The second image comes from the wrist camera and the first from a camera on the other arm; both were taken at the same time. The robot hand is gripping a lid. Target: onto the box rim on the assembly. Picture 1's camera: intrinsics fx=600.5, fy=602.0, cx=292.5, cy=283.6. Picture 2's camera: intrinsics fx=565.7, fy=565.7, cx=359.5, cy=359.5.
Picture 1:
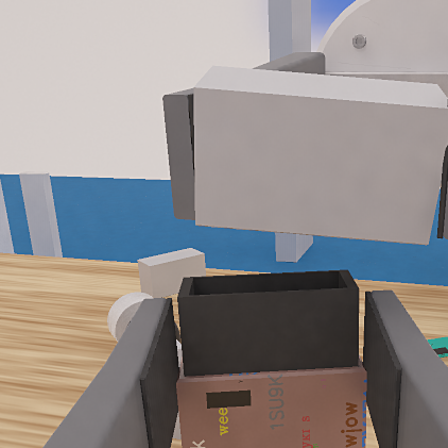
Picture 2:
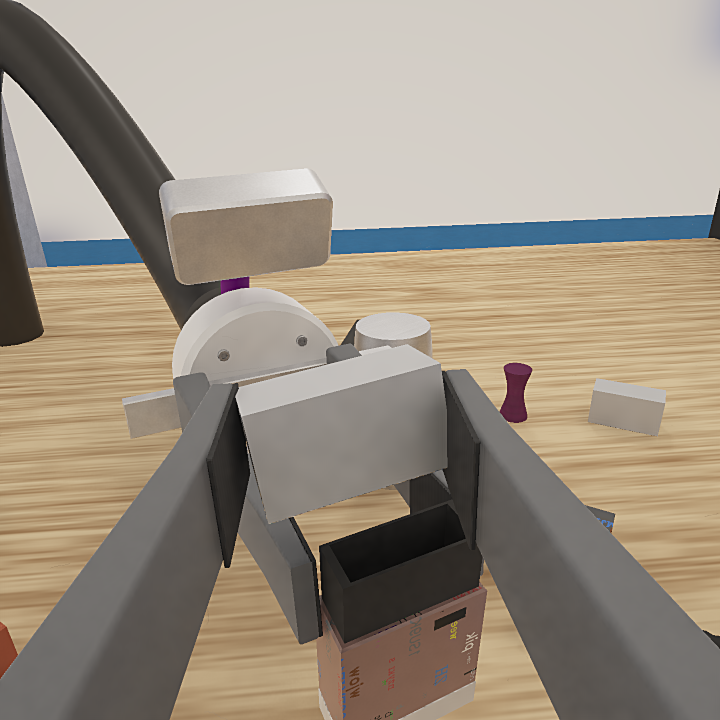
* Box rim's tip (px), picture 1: (267, 282)
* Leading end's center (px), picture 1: (312, 215)
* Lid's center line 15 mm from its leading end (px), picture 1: (319, 138)
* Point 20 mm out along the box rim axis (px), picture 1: (264, 189)
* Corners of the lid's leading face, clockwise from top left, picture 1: (212, 188), (414, 205), (428, 246), (195, 226)
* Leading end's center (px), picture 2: (352, 475)
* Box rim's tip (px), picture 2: (403, 539)
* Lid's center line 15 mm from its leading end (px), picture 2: (341, 415)
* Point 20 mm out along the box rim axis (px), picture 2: (405, 471)
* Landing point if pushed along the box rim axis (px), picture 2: (353, 528)
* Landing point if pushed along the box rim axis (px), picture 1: (313, 293)

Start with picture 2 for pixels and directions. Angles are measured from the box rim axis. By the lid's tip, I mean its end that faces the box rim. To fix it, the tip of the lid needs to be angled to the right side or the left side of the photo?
It needs to be angled to the left side.

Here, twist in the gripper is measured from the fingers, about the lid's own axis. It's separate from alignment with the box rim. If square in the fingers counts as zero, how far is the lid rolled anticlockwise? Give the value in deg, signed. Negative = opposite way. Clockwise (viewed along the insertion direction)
+14

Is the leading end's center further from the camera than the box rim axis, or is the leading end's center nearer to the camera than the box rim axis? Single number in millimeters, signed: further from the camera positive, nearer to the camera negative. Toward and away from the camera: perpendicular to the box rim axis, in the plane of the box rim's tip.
+3.4

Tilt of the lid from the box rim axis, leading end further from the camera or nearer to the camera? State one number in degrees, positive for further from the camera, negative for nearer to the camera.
-9

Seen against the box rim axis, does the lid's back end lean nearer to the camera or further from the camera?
Further

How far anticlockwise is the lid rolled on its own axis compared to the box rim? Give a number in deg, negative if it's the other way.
-7

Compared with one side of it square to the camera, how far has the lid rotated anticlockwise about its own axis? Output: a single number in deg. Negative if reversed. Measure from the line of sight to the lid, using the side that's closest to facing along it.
+11

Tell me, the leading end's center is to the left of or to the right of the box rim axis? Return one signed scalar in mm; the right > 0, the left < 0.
-11.8

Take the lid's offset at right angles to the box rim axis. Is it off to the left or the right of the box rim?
left

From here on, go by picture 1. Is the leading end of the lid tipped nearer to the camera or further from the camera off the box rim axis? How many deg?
Further, 12 degrees

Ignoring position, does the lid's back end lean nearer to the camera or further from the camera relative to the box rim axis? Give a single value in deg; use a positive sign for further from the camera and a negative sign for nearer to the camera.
-12
